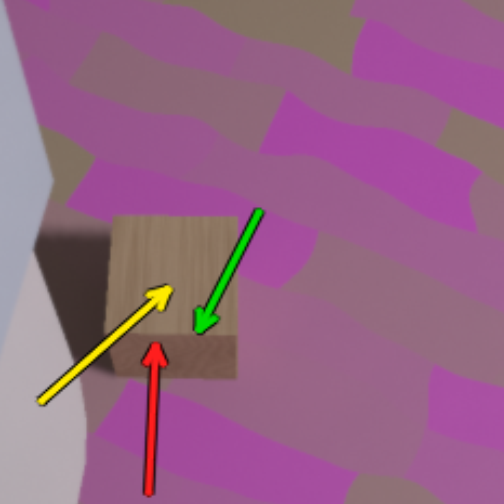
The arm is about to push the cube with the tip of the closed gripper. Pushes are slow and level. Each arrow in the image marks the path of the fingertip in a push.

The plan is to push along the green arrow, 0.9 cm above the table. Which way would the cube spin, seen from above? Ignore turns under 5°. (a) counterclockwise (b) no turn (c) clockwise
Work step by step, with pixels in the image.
The push goes from (259, 211) to (199, 329).
In the image, it goes mostly down.
The center of mass is at (176, 298). Projected to the push's height, it's at (177, 310).
The push's line passes right of the center of mass.
Pushing down, right of the center of mass, turns it clockwise.
Answer: c
